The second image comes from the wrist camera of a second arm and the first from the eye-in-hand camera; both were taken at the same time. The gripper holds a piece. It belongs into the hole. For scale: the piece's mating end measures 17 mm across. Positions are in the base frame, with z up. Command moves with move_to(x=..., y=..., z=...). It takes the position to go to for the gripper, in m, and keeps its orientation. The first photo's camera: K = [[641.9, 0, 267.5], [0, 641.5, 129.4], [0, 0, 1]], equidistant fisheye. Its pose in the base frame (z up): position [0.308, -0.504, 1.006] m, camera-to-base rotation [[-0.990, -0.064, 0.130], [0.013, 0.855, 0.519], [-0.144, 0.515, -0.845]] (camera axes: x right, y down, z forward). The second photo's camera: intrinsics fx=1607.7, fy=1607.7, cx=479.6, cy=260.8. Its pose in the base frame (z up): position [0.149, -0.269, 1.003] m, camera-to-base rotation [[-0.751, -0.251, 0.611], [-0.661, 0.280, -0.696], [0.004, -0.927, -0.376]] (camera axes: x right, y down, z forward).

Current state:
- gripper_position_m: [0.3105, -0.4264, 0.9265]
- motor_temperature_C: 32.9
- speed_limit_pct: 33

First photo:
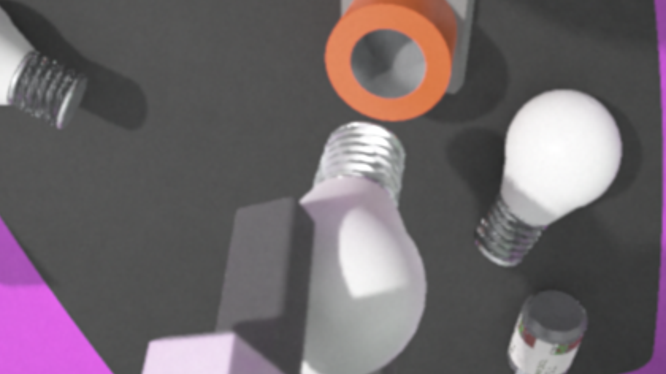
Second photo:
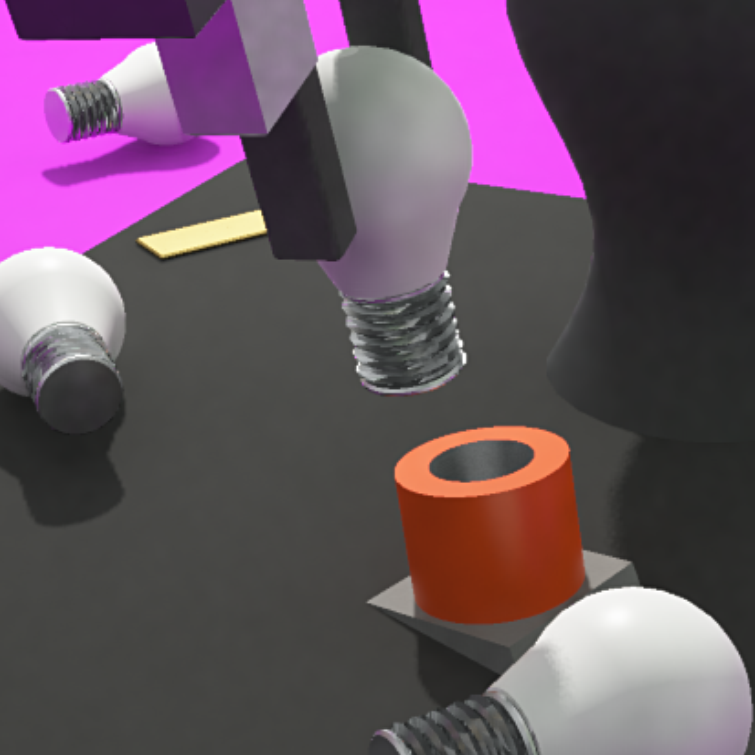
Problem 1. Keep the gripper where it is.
move_to(x=0.3105, y=-0.4264, z=0.9265)
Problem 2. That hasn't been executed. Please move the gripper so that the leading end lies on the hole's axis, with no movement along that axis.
move_to(x=0.3100, y=-0.4380, z=0.9266)
